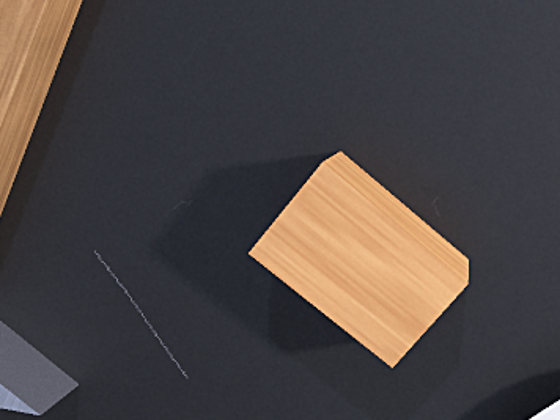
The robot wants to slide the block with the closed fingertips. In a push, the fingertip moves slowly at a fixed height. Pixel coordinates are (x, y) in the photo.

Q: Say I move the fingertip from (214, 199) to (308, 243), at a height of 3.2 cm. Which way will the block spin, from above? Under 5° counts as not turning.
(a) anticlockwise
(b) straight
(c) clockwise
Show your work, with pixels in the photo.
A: In the photo, it goes mostly right.
The center of mass is at (365, 256). Projected to the push's height, it's at (361, 264).
The push's line passes through the center of mass.
Pushing right, through the center of mass, slides it with almost no turn.
Answer: b
